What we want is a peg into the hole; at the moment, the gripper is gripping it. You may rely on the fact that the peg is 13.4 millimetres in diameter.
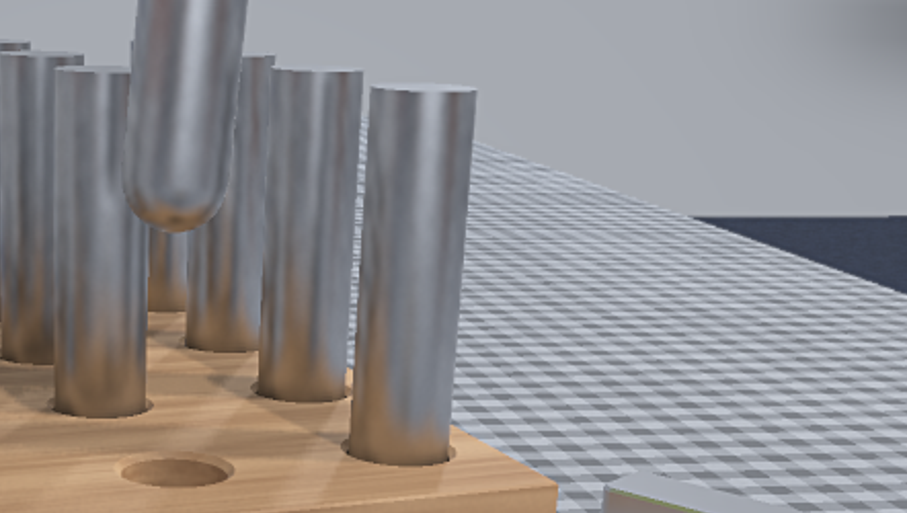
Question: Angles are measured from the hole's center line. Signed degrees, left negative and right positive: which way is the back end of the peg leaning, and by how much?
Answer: +4°
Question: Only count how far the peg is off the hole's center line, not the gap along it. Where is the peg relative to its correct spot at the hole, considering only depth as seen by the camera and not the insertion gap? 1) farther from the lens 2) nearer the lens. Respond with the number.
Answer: 1
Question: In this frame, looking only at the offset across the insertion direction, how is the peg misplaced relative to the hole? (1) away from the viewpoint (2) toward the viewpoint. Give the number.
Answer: 1
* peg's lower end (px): (169, 231)
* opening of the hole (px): (174, 468)
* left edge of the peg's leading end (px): (159, 230)
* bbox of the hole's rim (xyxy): [120, 452, 228, 485]
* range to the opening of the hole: 21.0 cm
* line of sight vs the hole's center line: 72°
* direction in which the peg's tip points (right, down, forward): [-0.10, 0.96, 0.27]
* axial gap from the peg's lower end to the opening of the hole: 30 mm
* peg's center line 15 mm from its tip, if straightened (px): (172, 109)
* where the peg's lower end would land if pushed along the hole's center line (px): (164, 457)
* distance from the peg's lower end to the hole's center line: 5 mm
